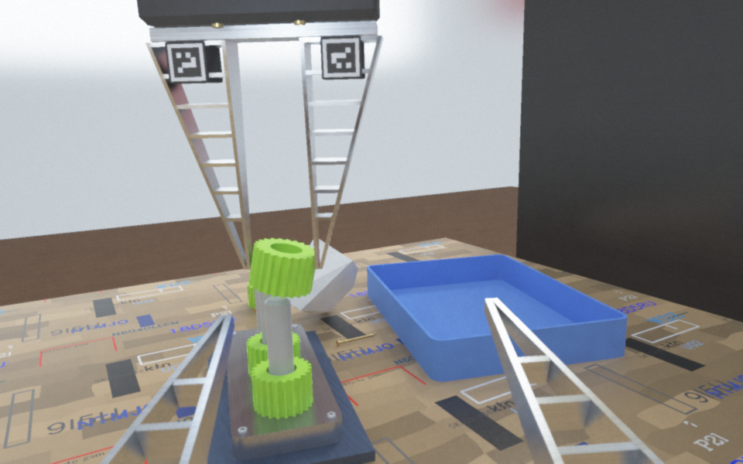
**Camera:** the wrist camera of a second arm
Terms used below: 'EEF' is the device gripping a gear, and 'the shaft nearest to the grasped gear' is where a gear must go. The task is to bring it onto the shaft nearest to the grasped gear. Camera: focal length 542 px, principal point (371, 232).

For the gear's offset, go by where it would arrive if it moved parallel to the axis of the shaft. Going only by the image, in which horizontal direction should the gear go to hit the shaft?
Leftward

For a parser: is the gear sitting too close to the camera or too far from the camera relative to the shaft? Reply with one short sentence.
It is too close to the camera.

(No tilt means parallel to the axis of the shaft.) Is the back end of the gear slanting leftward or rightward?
It slants rightward.

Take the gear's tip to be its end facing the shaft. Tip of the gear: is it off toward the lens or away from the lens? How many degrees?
Away from the lens, 4°

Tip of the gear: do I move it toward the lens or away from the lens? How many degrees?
Toward the lens, 4°
